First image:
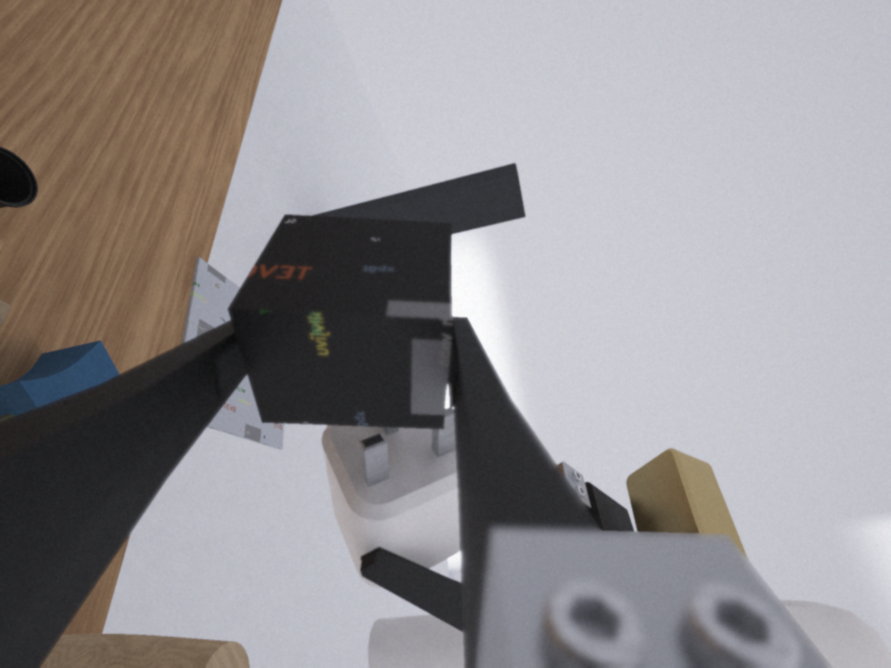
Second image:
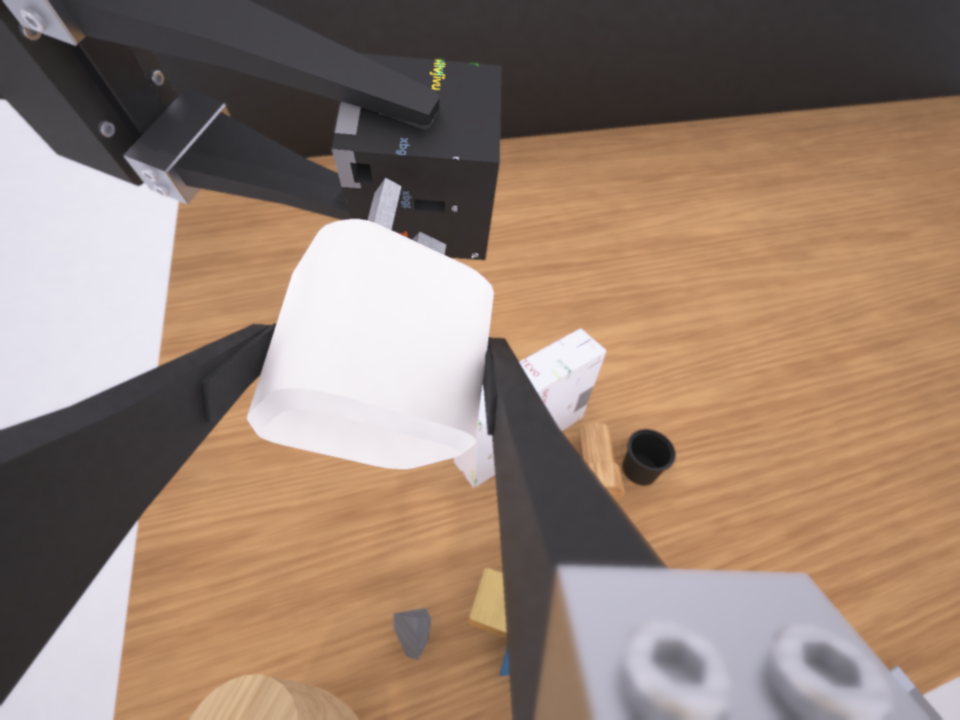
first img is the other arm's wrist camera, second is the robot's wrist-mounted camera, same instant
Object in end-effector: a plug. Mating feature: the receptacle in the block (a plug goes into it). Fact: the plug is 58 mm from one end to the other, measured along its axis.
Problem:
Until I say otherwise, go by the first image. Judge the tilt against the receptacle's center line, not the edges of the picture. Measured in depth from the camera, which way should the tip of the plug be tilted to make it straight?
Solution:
Toward the camera

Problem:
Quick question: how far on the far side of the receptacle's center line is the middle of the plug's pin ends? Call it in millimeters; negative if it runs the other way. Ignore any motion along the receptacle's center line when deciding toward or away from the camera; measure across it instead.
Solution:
1.4

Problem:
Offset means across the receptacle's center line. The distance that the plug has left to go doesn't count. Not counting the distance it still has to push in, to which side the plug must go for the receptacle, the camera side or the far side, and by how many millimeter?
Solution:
To the camera side, 1.4 mm.

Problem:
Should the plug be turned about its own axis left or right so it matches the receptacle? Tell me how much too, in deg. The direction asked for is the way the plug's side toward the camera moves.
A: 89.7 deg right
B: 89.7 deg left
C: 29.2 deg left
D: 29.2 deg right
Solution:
C

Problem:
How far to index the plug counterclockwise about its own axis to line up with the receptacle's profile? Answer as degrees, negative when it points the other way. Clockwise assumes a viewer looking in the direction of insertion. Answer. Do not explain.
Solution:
29.2

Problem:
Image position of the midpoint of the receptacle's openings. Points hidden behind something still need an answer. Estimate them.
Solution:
[375, 380]

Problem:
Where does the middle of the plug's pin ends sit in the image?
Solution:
[396, 404]

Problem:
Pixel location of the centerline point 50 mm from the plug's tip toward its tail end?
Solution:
[400, 508]

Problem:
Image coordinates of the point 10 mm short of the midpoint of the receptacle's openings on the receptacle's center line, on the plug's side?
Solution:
[376, 404]

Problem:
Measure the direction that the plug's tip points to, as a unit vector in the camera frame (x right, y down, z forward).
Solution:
[0.04, -0.83, -0.56]

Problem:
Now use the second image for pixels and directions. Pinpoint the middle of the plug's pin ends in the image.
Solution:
[404, 228]

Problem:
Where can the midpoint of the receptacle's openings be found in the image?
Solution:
[402, 204]

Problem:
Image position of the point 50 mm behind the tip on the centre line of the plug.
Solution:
[364, 410]

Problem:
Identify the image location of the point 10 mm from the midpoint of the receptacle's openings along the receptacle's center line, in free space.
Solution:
[398, 233]

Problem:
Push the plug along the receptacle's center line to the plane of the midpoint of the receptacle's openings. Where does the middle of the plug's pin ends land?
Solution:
[408, 191]

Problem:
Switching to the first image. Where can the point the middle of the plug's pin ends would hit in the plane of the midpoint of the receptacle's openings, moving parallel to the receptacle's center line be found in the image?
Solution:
[395, 375]

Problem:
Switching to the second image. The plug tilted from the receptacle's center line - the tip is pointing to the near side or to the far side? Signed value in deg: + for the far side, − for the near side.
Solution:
0.7

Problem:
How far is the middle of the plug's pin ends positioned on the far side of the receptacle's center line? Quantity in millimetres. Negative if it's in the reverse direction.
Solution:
-5.6

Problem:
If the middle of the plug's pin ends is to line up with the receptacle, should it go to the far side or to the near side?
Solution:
Far side
